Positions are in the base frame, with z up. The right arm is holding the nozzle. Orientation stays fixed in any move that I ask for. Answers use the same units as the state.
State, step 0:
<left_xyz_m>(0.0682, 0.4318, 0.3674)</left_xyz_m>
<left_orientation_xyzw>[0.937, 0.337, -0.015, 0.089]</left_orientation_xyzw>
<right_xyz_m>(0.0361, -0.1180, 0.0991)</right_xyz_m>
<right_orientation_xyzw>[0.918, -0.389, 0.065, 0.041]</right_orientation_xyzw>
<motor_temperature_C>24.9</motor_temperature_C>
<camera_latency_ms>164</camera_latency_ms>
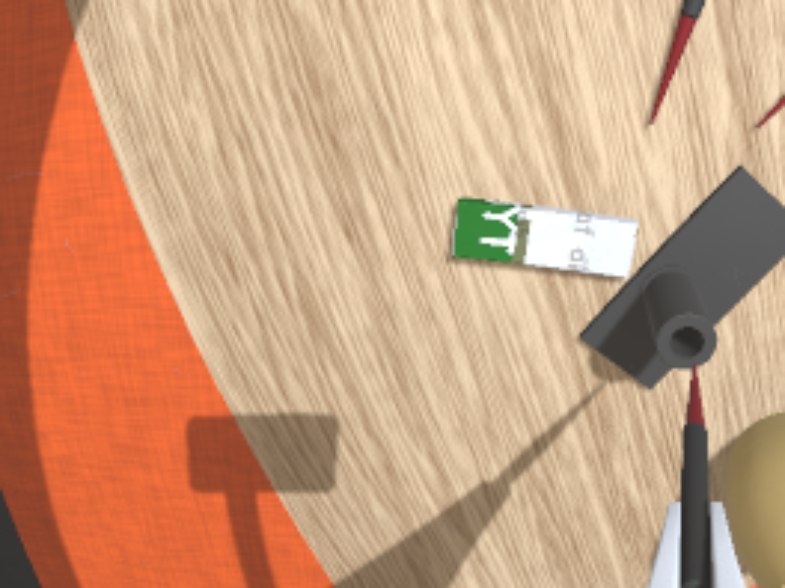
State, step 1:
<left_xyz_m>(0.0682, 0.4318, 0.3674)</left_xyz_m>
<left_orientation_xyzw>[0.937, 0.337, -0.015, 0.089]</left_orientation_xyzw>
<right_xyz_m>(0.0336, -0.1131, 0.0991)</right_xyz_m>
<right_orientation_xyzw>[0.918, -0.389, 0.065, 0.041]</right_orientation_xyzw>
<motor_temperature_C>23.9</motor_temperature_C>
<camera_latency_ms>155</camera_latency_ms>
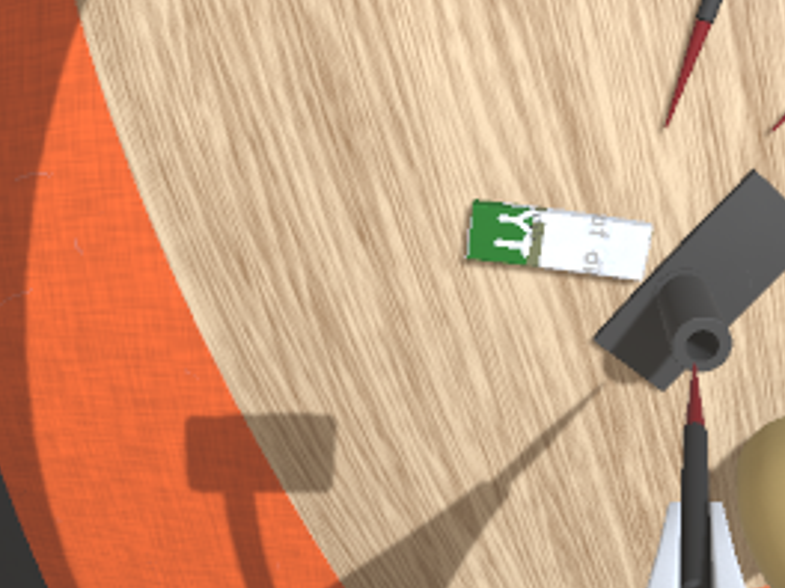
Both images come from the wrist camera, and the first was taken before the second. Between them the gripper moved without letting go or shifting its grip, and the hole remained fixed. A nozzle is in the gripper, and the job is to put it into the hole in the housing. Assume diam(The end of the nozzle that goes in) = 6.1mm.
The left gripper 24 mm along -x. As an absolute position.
(0.0442, 0.4318, 0.3674)
